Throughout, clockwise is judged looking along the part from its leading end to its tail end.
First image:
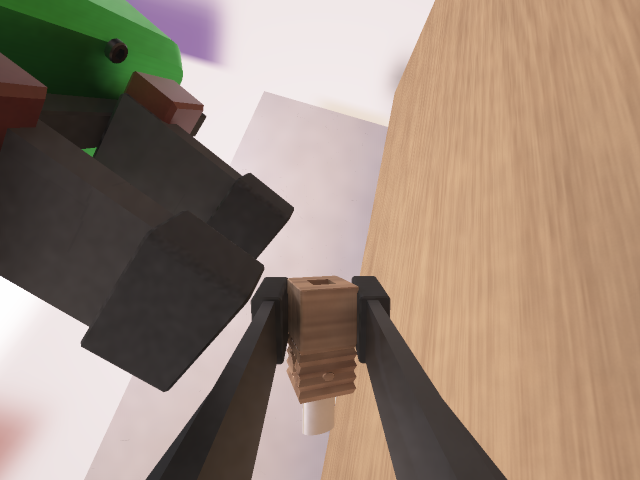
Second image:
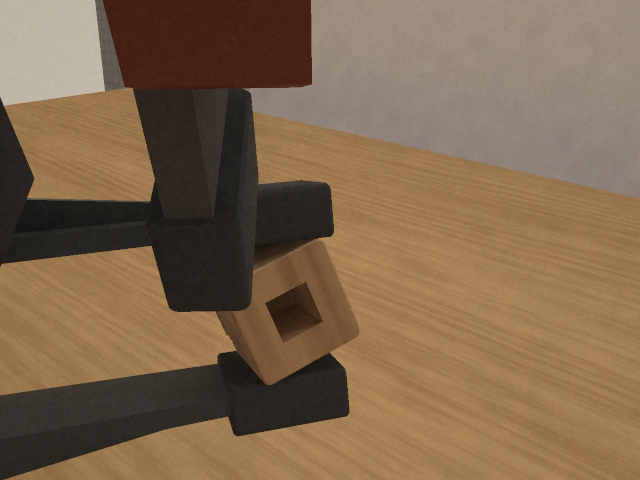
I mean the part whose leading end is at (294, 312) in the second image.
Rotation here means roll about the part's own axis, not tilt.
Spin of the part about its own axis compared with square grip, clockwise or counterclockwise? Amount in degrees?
counterclockwise, 19 degrees
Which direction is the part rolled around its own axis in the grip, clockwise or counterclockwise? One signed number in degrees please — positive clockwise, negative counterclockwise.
-19
